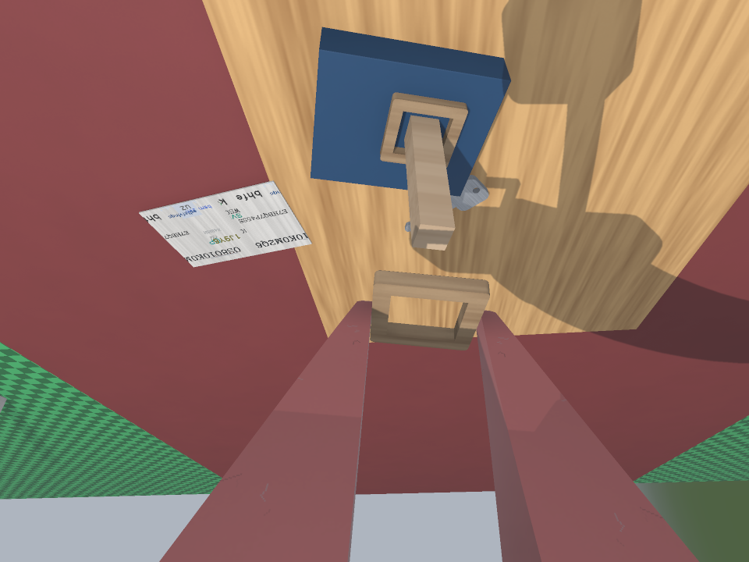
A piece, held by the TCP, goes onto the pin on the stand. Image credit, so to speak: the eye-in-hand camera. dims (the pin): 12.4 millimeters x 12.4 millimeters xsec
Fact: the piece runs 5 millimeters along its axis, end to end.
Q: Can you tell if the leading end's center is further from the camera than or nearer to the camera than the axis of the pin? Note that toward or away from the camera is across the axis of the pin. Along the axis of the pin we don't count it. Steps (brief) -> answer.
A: Leading end at [424, 306], pin at [433, 237]
Gap along the axis ≈ 33.1 mm
Pushed straight on, it lands at [417, 224]
Its miss has a component of 14.6 px nearer to the camera
Scale that way ≈ 1.91 px/mm
Offset = 14.6 / 1.91 = 7.6 mm
Answer: Nearer
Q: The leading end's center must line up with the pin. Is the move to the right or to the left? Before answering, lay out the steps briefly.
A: Leading end at [424, 306], pin at [433, 237]
Gap along the axis ≈ 33.1 mm
Pushed straight on, it lands at [417, 224]
Its miss has a component of 13.7 px to the left
Scale that way ≈ 2.88 px/mm
Offset = 13.7 / 2.88 = 4.8 mm
Answer: Right
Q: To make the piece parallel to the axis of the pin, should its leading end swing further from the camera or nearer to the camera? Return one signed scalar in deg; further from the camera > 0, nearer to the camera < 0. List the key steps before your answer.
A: If it were straight, the piece would be seen about 58° from end-on
It's seen about 56° from end-on
Its rear end leans 58 - 56 = 2° nearer to the camera, so its leading end points further from the camera
Answer: -2
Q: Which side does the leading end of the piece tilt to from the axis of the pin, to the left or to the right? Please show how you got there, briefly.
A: Leading end at [424, 306]
10 mm back along its center line: [424, 335]
If it were straight, that would be at [427, 336]
The difference has a component of 3.0 px to the left
At about 3.5 px/mm, that's 3.0 / 3.5 = 0.9 mm
Its rear end leans asin(0.9 / 10) = 5° that way, so its leading end points to the right
Answer: Right
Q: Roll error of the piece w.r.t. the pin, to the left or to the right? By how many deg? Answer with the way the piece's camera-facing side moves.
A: Left, 7°
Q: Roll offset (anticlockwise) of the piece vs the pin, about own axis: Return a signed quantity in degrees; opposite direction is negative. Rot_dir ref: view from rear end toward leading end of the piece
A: 7
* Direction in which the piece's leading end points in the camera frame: [0.09, -0.79, 0.61]
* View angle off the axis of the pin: 49°
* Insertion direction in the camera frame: [-0.01, -0.81, 0.58]
